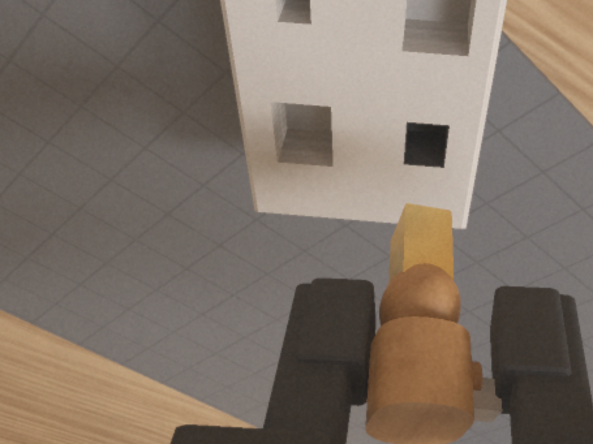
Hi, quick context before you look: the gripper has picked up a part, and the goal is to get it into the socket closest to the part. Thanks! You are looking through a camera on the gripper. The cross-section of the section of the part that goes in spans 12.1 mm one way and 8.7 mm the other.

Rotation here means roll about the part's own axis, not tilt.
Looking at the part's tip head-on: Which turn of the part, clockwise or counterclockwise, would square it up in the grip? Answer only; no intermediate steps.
clockwise
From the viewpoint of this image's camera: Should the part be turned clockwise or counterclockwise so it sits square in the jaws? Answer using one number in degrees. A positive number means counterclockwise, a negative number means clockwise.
15
